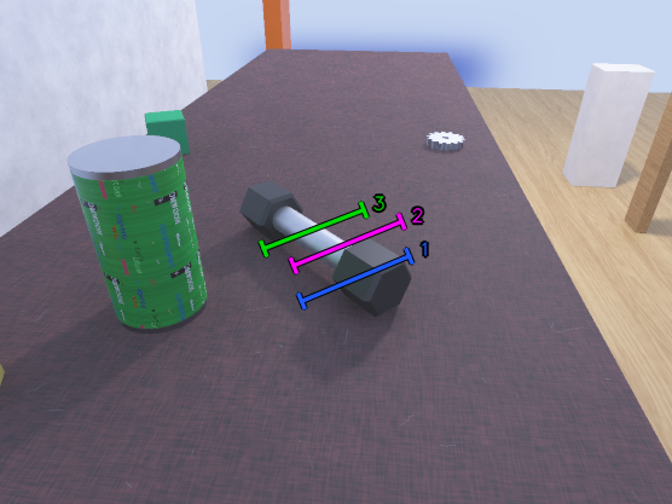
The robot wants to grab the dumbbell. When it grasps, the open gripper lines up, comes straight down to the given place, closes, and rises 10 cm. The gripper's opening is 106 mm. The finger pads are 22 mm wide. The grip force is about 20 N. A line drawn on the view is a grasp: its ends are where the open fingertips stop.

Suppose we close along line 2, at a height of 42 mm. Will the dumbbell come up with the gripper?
No
